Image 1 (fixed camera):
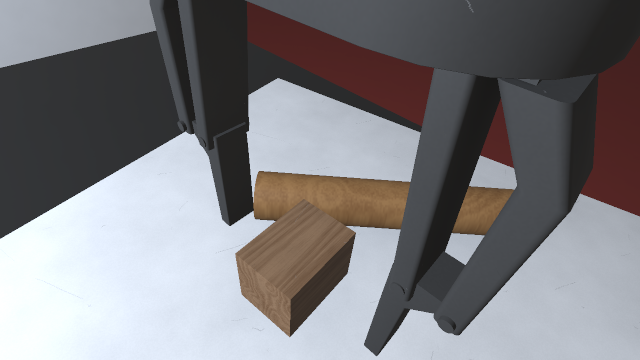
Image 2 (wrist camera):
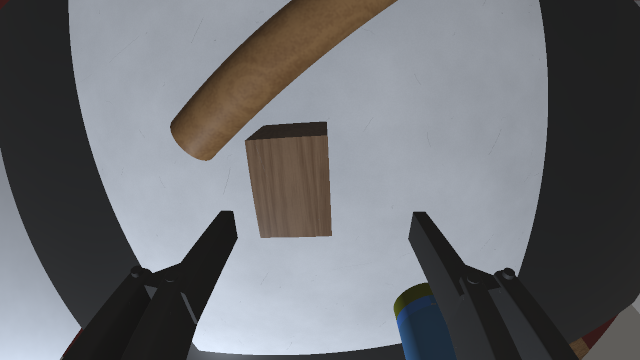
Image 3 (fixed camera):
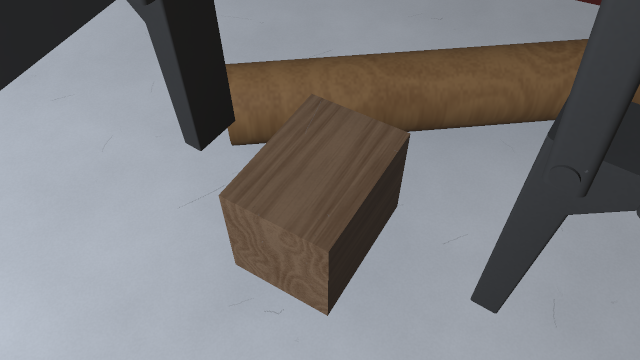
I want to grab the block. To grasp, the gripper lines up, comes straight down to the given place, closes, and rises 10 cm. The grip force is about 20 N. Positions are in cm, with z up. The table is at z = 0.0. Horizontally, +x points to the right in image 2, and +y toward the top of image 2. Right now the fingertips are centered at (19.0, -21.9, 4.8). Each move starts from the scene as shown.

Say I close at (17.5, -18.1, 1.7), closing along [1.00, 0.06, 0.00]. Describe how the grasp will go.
A finger hits the rod on the way in.

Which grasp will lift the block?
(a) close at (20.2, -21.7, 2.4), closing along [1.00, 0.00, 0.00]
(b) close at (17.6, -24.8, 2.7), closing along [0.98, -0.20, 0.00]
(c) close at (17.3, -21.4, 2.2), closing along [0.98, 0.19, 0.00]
(c)

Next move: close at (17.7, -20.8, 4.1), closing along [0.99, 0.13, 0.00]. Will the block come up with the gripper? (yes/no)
no

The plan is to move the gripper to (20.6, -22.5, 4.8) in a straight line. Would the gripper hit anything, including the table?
No

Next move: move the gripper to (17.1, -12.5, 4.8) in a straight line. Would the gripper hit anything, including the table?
No
